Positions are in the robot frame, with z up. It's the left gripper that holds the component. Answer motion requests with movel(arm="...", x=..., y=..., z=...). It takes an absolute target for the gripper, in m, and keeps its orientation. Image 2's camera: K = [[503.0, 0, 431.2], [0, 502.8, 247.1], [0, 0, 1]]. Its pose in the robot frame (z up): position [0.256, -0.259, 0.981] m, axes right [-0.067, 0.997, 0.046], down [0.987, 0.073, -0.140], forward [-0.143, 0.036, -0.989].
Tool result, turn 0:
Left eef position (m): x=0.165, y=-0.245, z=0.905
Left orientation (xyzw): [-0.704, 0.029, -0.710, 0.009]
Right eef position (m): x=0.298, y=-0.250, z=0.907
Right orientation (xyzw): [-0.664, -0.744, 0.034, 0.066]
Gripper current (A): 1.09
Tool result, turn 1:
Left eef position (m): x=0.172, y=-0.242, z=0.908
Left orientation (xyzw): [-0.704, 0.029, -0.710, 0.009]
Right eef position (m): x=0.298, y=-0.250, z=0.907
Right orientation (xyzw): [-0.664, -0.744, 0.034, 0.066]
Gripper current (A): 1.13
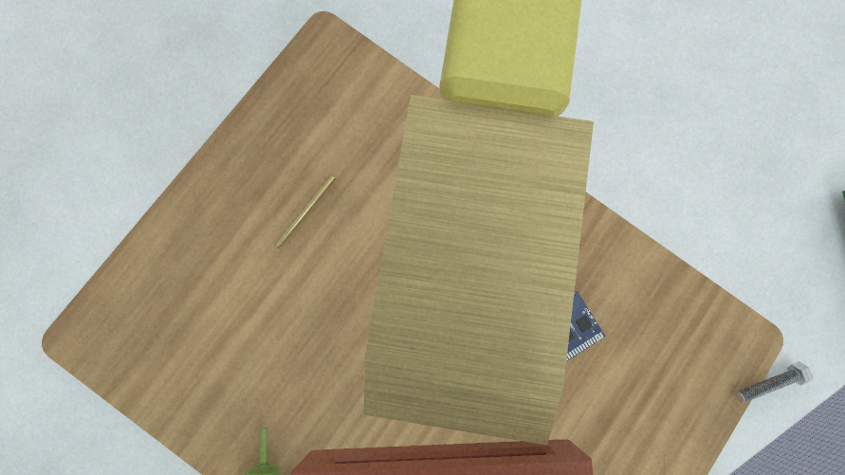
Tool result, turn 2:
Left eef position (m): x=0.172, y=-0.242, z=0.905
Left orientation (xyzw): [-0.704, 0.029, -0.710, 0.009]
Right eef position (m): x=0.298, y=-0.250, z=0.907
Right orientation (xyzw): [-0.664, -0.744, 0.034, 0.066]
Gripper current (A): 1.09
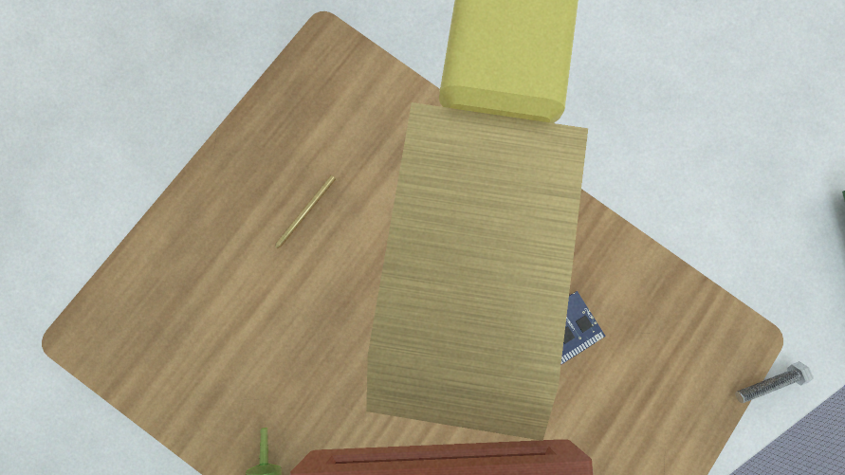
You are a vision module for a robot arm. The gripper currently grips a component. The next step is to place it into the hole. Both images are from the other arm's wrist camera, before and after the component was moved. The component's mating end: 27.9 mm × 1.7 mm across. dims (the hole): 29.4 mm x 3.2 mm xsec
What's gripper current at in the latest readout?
1.09 A
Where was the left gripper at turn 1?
x=0.172, y=-0.242, z=0.908
